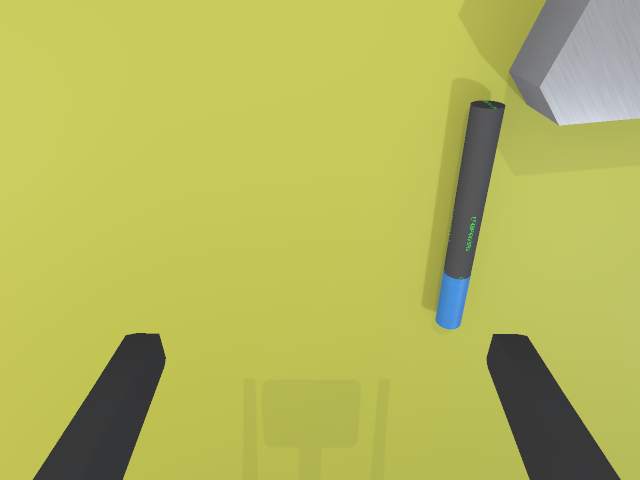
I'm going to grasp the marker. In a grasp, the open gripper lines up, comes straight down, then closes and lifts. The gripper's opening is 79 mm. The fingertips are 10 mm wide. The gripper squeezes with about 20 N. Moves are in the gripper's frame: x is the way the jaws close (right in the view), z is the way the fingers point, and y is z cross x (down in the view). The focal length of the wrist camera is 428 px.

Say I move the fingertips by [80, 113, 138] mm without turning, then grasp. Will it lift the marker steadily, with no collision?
Yes

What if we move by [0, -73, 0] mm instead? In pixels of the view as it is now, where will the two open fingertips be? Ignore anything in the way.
[67, 4] and [586, 0]

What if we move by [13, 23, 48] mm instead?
[252, 293] and [469, 293]

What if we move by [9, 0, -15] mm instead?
[183, 398] and [557, 400]

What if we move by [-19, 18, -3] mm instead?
[98, 406] and [404, 407]
